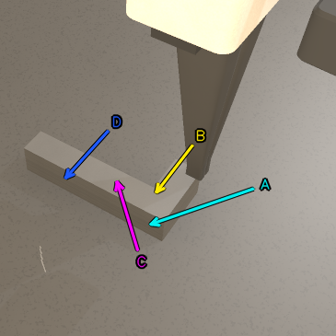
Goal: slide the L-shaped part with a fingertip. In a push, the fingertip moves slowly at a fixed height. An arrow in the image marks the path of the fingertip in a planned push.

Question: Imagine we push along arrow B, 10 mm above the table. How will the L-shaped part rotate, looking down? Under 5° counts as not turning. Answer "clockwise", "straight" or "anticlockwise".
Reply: clockwise

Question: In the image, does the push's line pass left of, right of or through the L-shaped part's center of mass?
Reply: Right of it

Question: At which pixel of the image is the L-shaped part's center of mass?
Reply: (115, 185)

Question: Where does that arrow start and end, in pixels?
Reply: From (192, 145) to (156, 192)
